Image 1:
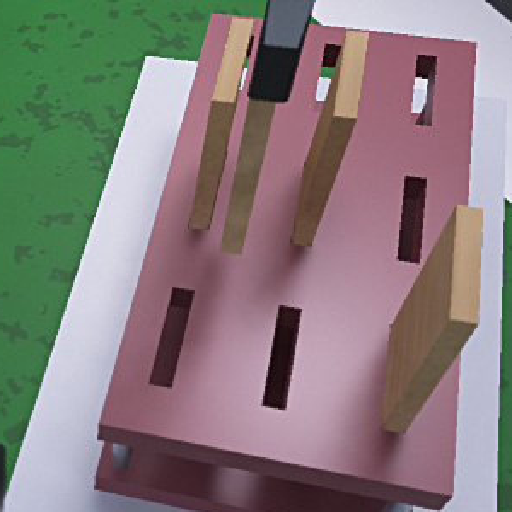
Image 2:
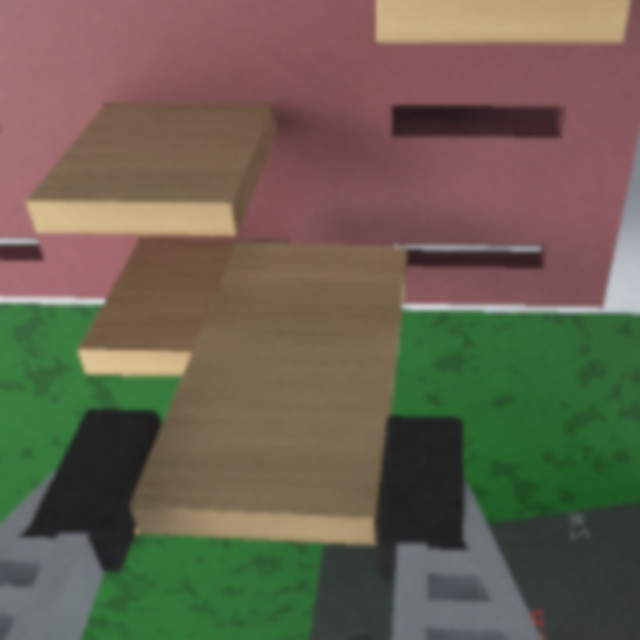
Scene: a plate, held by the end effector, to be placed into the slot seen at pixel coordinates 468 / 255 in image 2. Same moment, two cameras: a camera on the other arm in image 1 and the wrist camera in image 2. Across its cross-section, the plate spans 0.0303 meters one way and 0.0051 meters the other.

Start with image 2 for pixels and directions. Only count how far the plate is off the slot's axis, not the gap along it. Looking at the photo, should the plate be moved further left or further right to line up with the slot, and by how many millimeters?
Further right, 27.7 mm
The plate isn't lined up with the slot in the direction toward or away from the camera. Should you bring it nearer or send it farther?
Farther
